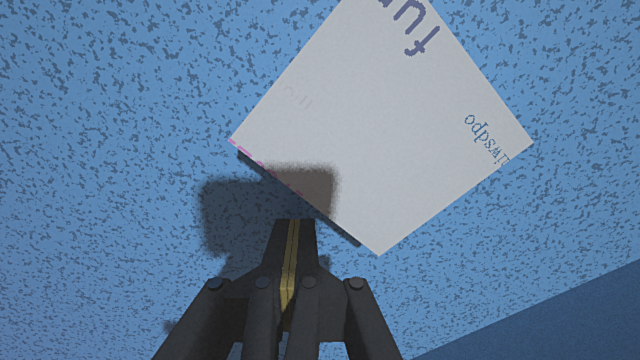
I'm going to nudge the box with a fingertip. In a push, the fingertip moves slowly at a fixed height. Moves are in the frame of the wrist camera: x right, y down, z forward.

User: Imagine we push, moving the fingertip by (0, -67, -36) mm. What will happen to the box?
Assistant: It slides, and turns clockwise by about 40° (seen from above).

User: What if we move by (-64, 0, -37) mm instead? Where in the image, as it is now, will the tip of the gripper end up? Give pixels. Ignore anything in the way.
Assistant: (92, 262)
